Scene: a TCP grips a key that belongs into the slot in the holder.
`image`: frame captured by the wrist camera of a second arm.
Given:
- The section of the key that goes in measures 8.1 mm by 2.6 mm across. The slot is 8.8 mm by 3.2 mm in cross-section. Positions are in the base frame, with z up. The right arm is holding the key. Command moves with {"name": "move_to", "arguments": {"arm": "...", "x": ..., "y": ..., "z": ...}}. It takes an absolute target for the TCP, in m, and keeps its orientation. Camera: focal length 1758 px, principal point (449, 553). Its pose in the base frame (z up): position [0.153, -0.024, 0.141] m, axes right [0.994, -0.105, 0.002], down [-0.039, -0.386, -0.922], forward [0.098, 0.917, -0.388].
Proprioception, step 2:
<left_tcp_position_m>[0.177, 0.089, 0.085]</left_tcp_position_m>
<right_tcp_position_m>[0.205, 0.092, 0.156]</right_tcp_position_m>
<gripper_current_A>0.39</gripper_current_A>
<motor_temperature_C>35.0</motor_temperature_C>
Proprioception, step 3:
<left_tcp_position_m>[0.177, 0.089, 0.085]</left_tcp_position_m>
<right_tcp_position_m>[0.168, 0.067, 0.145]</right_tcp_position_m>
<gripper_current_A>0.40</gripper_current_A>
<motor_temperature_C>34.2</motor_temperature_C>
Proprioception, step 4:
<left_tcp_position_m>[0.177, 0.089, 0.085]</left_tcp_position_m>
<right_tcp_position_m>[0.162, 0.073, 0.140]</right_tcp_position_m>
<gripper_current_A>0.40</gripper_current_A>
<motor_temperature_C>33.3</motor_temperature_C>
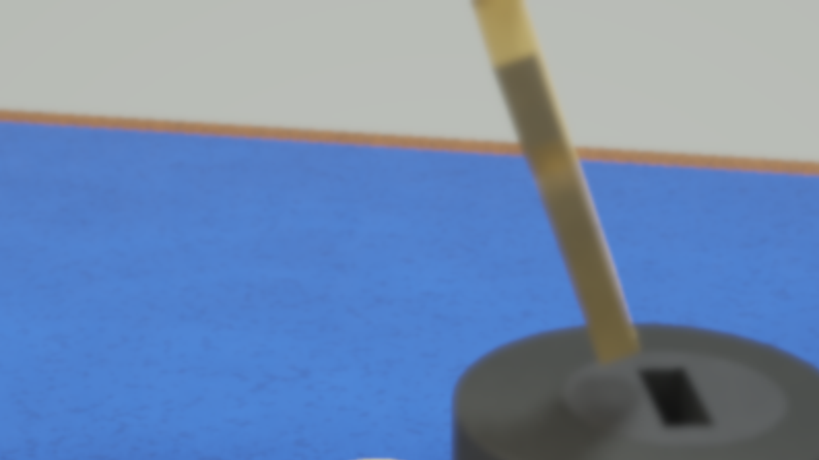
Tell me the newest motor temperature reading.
33.3 C

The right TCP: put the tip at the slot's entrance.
{"name": "move_to", "arguments": {"arm": "right", "x": 0.166, "y": 0.072, "z": 0.137}}
